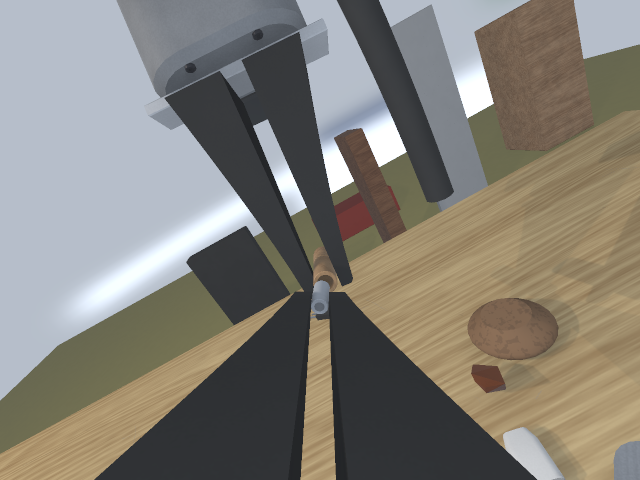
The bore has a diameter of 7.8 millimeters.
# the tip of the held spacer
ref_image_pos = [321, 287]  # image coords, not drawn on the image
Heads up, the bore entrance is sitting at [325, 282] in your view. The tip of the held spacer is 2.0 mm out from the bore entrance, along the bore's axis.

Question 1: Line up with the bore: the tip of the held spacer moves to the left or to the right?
right

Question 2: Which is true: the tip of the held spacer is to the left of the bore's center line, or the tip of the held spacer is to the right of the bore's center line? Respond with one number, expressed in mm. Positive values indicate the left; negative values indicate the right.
2

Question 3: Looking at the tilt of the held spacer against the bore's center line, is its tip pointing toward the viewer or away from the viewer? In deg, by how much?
toward, 9°

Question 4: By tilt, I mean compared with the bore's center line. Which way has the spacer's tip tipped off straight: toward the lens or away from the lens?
Toward the lens, by 9°.

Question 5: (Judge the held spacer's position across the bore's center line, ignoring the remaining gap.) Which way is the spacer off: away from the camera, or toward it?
away

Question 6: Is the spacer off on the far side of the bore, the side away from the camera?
Yes

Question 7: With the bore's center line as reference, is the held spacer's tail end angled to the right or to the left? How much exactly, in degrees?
left, 6°

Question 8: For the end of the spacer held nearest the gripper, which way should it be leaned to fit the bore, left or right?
right

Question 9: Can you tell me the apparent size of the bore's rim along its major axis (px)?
17 px

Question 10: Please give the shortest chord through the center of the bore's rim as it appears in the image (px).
16 px

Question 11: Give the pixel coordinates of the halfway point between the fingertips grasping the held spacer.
[320, 296]

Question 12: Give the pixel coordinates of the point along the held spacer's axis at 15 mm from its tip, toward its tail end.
[319, 306]

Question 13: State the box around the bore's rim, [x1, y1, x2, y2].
[317, 274, 333, 290]

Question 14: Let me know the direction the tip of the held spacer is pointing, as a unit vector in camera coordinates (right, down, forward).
[0.07, -0.36, 0.93]

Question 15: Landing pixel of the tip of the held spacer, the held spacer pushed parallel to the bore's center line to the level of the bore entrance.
[321, 286]
